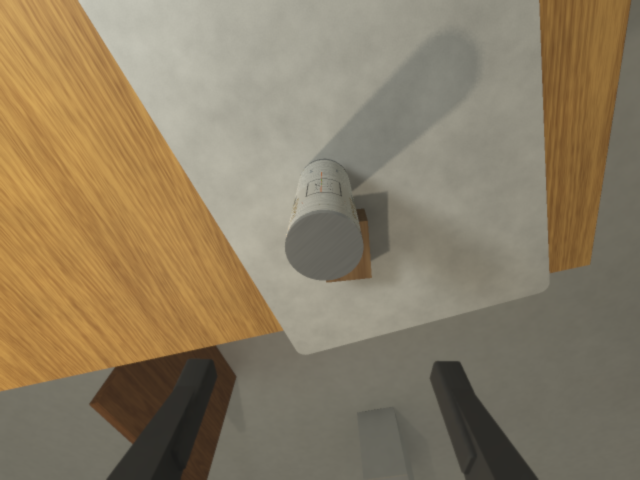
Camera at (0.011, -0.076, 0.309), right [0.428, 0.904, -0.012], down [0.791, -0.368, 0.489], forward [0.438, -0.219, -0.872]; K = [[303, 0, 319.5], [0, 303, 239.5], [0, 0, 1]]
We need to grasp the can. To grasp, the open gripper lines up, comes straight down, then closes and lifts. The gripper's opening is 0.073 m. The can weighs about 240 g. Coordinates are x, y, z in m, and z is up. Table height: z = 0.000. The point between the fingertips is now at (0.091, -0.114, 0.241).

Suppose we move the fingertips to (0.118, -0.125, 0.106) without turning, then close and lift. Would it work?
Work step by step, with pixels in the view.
Open fingertips: (278, 243) and (373, 243)
Their height above the table: 0.106 m
Way in: clear.
The fingers overlap it by 0.028 m from their tips.
Width at the pads: 0.049 m
Once gripped, the pads press on it about 20° from head-on.
Weight: about 240 g
Center of mass: (324, 209), 0.012 m horizontally from the middle of where it's gripped
The pads can hold that.
Answer: Yes.
